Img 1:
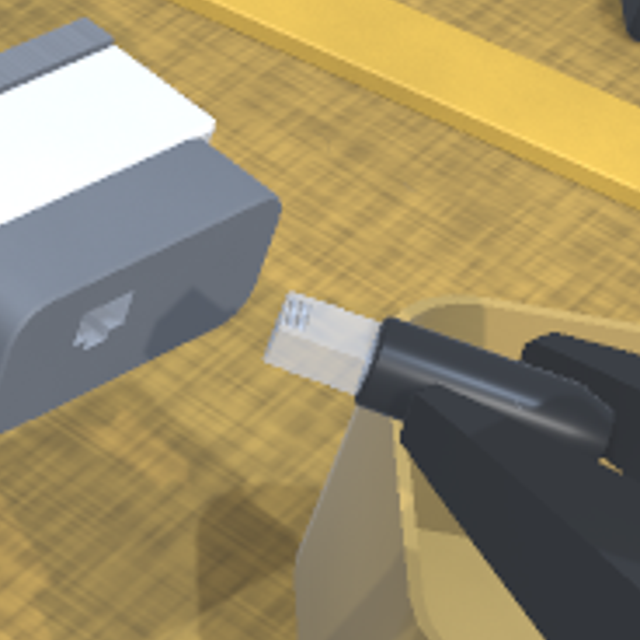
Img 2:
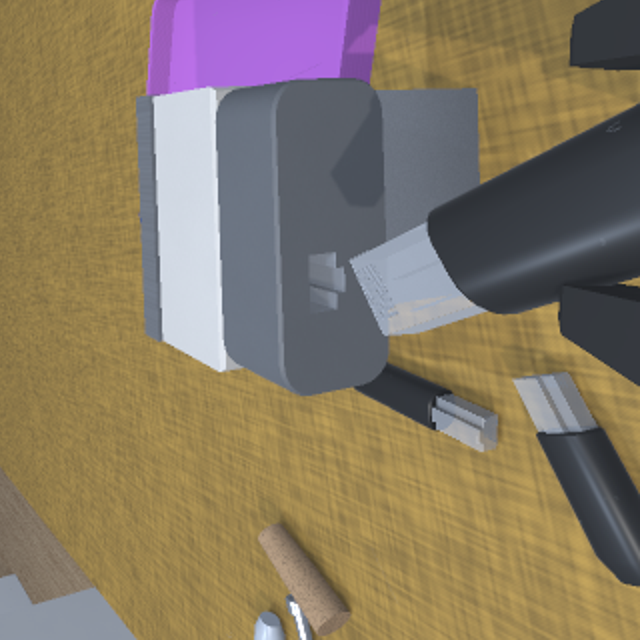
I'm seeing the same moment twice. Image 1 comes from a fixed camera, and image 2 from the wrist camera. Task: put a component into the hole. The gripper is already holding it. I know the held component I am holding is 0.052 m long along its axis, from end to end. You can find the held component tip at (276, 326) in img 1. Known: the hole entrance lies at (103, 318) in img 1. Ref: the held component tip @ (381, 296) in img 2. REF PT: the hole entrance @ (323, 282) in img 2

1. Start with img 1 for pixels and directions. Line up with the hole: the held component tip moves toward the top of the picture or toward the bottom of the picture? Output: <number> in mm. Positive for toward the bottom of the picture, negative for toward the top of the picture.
+16.0
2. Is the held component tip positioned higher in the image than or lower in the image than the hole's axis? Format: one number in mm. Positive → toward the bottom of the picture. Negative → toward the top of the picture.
-16.0
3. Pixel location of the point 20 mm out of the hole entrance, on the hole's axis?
(192, 390)
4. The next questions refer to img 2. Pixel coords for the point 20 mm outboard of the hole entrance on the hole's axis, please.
(418, 307)
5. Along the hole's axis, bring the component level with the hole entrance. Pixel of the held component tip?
(255, 264)
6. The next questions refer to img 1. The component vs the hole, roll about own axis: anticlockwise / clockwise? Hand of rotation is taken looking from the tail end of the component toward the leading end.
clockwise
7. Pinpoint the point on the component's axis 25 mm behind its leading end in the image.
(432, 381)
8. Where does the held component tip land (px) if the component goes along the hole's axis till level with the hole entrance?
(152, 229)
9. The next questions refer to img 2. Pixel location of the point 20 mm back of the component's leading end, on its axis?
(511, 244)
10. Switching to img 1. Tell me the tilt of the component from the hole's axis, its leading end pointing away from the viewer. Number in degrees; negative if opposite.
-26
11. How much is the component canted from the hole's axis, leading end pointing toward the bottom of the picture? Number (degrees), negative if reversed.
+19
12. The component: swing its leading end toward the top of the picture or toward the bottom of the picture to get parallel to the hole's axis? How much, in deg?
19 degrees up
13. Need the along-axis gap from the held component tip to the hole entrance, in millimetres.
27.0
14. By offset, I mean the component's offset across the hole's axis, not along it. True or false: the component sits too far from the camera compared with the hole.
False
